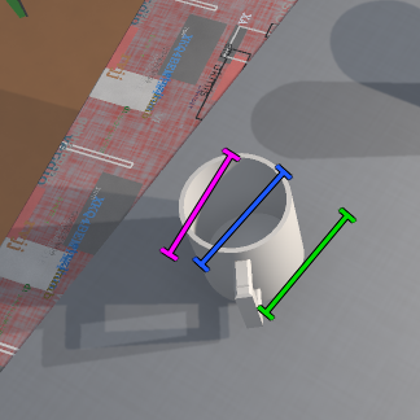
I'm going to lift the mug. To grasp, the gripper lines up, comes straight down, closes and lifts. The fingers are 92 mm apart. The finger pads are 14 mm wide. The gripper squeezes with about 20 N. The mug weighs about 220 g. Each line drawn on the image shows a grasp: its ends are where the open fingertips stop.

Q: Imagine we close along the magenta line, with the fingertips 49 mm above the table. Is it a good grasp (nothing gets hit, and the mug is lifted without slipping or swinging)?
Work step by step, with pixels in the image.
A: Open fingertips: (169, 254) and (231, 154)
Way in: clear.
The fingers overlap it by 42 mm from their tips.
They meet a corner or a slope.
That's too steep for friction to hold.
Answer: No
